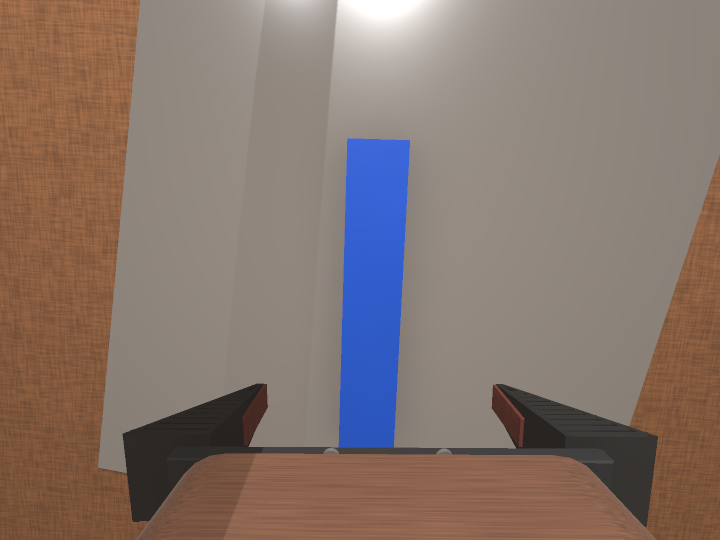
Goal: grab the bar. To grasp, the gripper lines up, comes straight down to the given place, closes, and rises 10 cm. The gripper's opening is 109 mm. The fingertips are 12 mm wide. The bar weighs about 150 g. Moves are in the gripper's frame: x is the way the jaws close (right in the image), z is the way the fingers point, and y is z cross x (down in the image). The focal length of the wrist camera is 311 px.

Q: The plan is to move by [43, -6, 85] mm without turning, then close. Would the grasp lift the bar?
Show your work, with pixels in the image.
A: Open fingertips: [358, 328] and [503, 328]
Their height above the table: 7 mm
Way in: a finger hits the bar at [357, 324].
Answer: No

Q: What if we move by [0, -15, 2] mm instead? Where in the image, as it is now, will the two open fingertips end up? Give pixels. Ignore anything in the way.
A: [267, 364] and [492, 364]

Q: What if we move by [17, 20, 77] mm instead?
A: [323, 365] and [471, 365]

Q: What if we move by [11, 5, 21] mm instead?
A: [300, 383] and [496, 384]

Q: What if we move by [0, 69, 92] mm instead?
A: [306, 414] and [441, 415]
